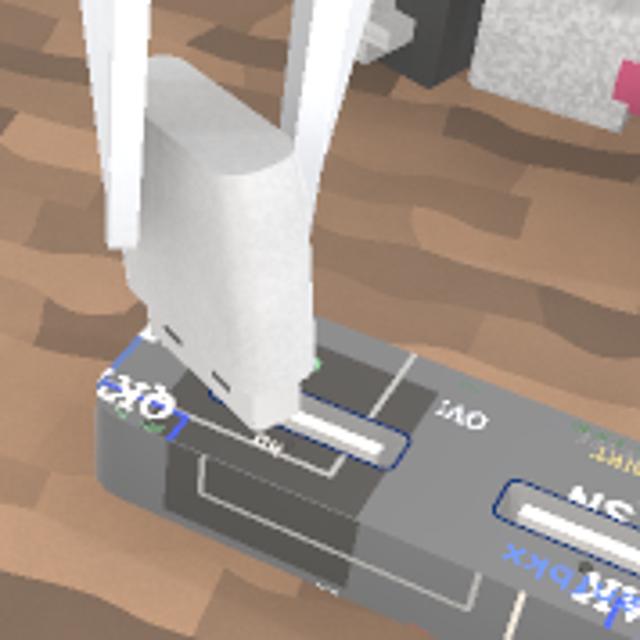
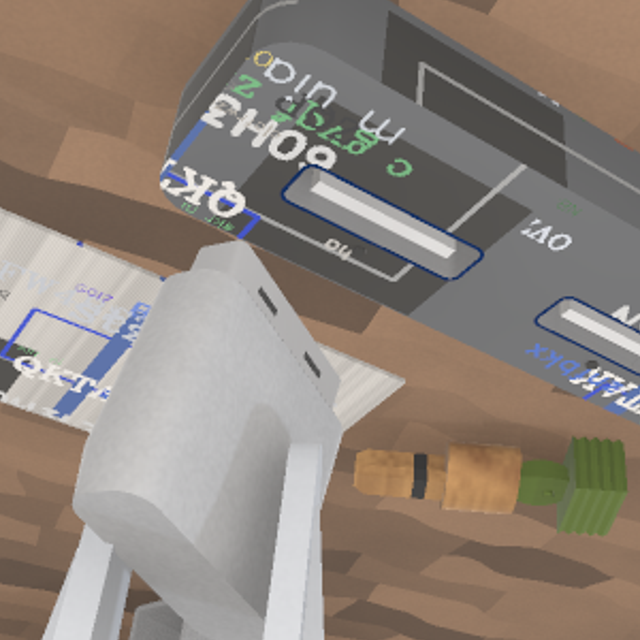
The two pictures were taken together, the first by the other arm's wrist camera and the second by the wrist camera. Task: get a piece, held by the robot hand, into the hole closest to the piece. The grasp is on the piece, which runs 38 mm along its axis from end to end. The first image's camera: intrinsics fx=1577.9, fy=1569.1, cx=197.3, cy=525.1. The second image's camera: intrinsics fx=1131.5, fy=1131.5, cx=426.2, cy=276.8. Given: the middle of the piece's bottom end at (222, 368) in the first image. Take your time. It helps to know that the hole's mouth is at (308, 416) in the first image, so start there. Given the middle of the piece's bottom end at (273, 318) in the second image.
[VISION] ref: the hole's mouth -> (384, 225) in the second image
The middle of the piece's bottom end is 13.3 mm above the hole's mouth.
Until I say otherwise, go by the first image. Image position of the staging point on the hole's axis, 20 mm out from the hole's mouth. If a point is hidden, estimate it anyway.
(325, 307)
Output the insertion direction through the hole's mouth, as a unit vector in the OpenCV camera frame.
[-0.06, 0.67, 0.74]
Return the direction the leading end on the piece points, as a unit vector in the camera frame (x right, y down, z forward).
[0.09, 0.72, 0.69]
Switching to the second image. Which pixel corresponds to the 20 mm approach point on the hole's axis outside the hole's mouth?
(374, 344)
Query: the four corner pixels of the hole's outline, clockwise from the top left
(310, 164), (483, 253), (451, 280), (280, 196)
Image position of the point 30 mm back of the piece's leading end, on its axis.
(201, 511)
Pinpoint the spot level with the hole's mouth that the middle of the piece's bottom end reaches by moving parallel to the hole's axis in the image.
(286, 241)
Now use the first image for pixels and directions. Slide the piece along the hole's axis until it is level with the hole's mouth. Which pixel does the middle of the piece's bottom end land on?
(215, 440)
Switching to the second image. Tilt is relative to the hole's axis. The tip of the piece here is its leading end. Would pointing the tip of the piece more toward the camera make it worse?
No
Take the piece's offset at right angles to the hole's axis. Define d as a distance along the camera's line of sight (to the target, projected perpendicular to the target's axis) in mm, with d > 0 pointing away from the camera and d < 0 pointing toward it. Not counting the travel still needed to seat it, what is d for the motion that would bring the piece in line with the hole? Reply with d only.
-5.9
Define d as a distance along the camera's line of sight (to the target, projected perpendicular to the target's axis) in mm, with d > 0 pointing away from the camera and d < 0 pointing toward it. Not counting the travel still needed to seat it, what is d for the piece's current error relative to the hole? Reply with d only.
5.9
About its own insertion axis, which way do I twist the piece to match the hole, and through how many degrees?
Counterclockwise, through 30.4 degrees.
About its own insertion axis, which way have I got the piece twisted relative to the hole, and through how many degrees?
Clockwise, through 30.4 degrees.
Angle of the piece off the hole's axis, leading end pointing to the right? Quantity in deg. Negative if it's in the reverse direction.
8.7
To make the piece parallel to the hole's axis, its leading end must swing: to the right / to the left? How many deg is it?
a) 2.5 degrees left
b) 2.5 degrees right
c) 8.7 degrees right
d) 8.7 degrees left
d
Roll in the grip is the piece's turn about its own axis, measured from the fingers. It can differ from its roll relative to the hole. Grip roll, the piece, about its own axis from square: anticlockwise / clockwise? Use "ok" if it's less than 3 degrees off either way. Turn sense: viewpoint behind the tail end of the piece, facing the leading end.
Anticlockwise
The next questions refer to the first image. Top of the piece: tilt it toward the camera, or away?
Toward
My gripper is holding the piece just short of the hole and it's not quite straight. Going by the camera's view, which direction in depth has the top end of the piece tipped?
Away from the camera
